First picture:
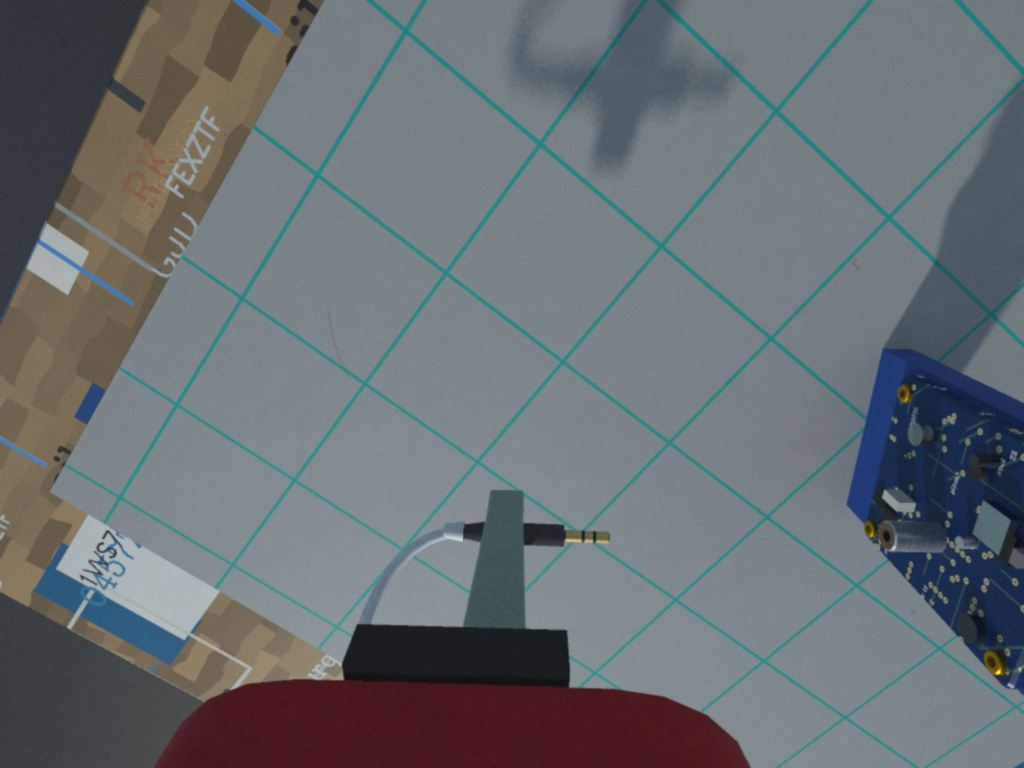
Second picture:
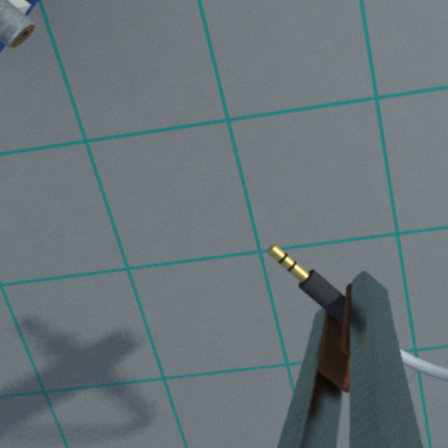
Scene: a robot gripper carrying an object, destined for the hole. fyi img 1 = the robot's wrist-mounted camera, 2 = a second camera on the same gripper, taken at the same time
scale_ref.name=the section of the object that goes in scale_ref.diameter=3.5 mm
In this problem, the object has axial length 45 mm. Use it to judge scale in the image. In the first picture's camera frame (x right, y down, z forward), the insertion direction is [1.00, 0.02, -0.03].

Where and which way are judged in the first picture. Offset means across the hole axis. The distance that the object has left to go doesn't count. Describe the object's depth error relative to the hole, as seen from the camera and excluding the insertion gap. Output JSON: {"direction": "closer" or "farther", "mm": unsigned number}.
{"direction": "closer", "mm": 3.0}
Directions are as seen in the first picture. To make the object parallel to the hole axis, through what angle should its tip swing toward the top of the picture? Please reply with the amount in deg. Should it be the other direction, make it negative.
1
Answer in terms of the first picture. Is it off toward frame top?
No
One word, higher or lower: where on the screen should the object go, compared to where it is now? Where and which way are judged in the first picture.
higher
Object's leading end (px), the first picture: x=609, y=537
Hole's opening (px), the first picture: x=886, y=535
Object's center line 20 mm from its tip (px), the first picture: x=544, y=534
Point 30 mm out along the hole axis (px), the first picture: x=787, y=533
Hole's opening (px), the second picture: x=23, y=36
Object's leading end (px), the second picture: x=270, y=247
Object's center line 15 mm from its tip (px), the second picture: x=308, y=280
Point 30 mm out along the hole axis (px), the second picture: x=116, y=113
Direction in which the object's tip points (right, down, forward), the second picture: [-0.71, -0.67, -0.22]
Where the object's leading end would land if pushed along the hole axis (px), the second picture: x=15, y=37
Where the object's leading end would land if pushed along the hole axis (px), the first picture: x=893, y=544
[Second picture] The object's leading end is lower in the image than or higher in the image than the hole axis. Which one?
Lower
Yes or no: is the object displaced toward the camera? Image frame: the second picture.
Yes
